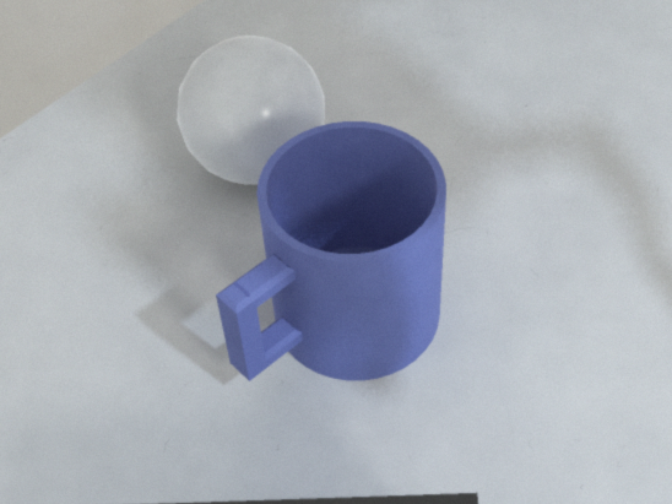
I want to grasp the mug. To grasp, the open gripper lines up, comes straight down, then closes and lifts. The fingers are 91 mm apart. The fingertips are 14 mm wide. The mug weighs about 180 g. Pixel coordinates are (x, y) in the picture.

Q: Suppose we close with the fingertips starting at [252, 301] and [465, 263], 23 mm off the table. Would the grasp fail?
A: No
